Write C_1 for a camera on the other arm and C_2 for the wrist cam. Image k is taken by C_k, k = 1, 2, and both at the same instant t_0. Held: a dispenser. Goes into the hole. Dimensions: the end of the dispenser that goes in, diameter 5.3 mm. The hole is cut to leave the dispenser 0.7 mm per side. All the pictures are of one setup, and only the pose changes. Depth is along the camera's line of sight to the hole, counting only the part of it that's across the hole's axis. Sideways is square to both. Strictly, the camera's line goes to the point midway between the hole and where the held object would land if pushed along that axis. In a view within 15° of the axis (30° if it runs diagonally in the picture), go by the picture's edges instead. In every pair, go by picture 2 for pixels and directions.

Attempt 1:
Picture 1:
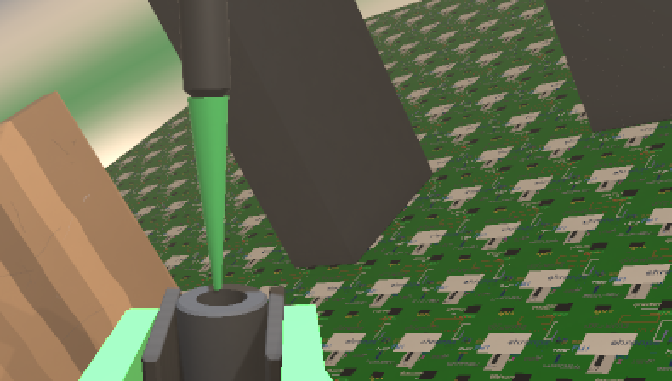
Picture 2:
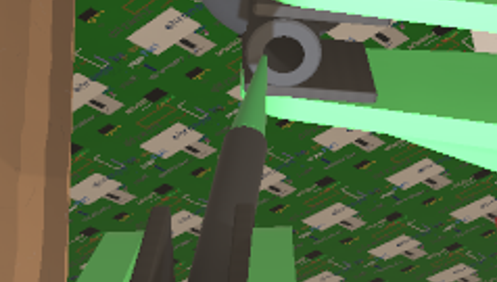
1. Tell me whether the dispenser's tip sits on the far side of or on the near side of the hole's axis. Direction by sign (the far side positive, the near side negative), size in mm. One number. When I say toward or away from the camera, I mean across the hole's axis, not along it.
0.4
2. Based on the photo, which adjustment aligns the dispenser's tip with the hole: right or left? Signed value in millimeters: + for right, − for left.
3.1
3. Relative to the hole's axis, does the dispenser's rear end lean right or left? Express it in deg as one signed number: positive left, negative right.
5
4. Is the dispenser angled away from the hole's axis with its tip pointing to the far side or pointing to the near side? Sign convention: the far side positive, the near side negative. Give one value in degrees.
0
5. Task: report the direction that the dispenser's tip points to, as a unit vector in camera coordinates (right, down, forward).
[0.06, -0.52, 0.85]

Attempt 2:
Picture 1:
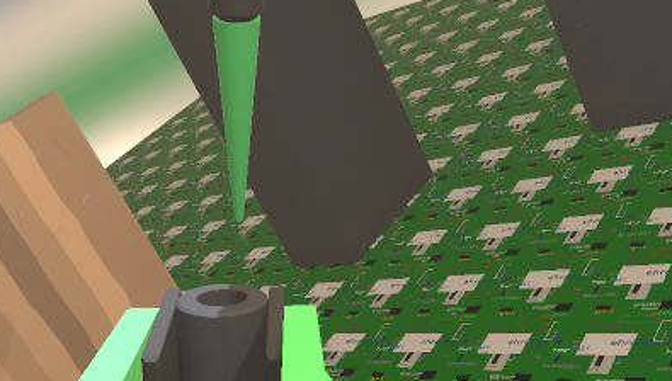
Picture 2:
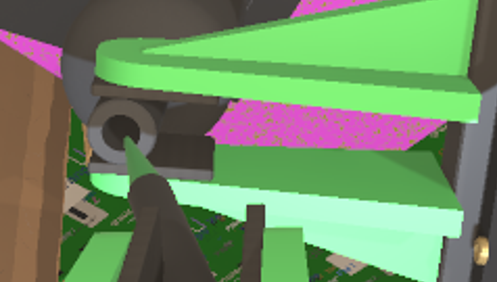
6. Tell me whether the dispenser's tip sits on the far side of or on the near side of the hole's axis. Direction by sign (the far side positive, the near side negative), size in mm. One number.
-3.5
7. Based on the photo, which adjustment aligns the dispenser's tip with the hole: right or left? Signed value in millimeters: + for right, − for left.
-1.3
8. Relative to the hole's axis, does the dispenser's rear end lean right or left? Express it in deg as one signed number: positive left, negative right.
-13
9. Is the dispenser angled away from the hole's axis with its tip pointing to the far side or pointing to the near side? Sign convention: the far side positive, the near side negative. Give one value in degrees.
7
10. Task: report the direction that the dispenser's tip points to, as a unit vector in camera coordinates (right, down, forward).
[-0.28, -0.29, 0.92]

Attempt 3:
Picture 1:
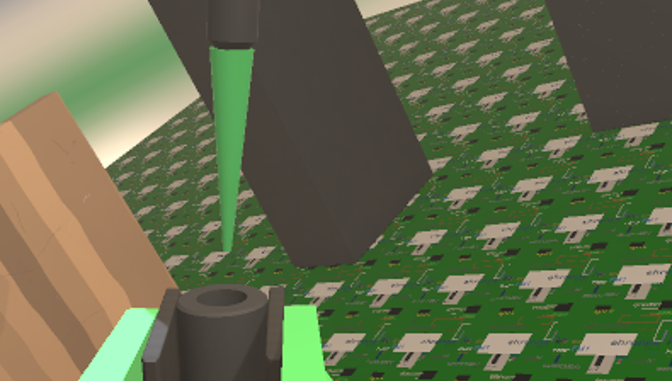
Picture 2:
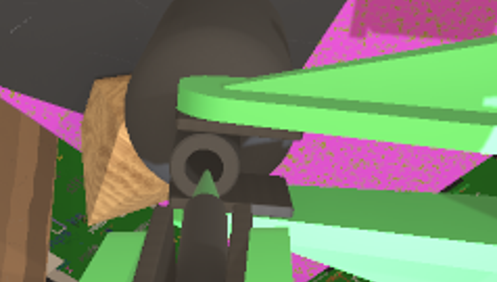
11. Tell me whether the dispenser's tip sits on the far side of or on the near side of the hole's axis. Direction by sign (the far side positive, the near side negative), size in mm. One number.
-1.1
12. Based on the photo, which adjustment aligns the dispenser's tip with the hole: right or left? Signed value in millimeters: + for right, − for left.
-0.6
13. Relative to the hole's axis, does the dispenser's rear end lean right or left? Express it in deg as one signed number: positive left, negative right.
-1
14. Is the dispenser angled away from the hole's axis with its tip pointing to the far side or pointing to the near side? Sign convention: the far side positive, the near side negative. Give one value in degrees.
4
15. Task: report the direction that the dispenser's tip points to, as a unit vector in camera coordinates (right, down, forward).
[-0.09, -0.19, 0.98]

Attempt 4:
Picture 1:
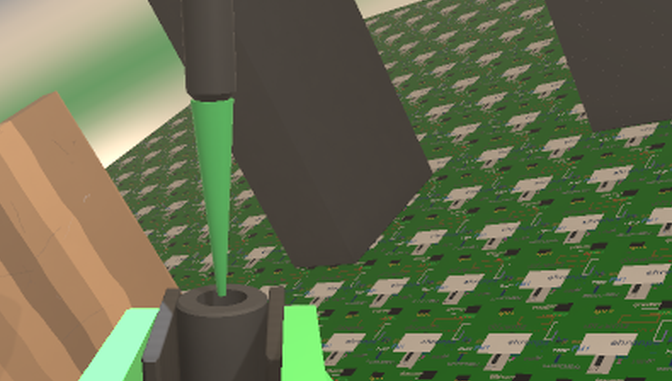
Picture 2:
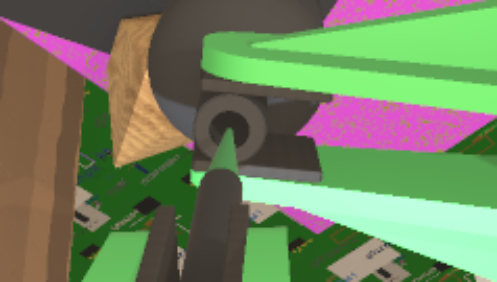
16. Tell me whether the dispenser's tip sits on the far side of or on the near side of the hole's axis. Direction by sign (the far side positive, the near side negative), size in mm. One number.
0.0
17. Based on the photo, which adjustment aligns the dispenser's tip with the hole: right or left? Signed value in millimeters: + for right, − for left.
0.0
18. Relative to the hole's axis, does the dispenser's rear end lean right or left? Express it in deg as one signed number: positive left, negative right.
0
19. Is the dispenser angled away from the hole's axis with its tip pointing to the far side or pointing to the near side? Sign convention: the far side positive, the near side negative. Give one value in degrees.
0
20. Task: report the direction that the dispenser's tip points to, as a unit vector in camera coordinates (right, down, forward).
[-0.03, -0.31, 0.95]

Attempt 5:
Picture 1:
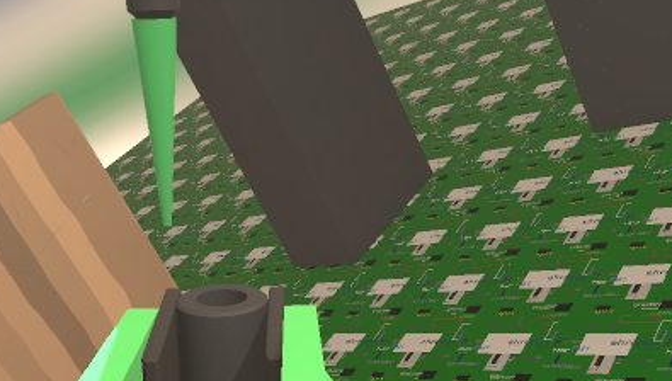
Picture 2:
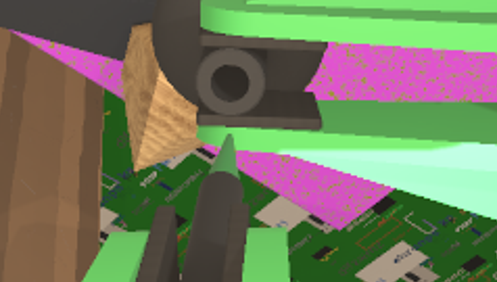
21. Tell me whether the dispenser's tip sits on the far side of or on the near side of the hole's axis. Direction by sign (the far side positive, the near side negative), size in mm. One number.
6.2
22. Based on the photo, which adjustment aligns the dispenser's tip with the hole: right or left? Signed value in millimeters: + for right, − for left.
-1.5
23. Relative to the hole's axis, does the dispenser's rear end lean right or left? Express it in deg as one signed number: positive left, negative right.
0
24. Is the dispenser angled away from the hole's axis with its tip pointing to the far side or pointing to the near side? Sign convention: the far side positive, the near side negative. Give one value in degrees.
0
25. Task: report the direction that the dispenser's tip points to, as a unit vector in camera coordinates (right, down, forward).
[-0.03, -0.30, 0.95]

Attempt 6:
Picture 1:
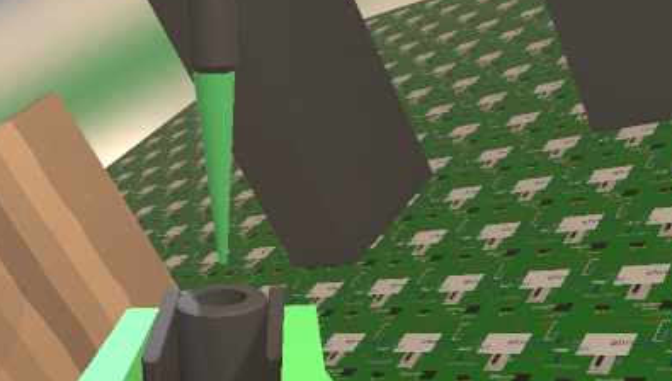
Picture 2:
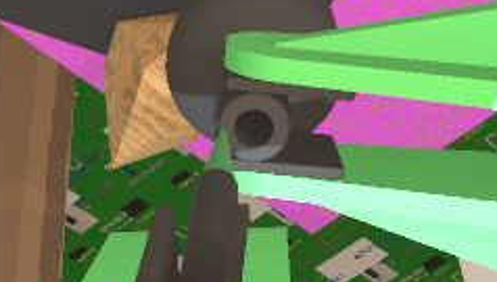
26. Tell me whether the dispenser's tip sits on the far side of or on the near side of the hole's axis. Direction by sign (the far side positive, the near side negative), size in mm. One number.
-0.1
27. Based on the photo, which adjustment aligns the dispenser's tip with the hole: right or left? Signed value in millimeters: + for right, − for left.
5.0
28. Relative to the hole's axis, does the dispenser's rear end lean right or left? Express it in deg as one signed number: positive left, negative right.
0
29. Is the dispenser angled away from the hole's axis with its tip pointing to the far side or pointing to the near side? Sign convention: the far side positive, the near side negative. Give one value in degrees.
0
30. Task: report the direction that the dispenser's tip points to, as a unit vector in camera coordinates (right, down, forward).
[-0.05, -0.31, 0.95]
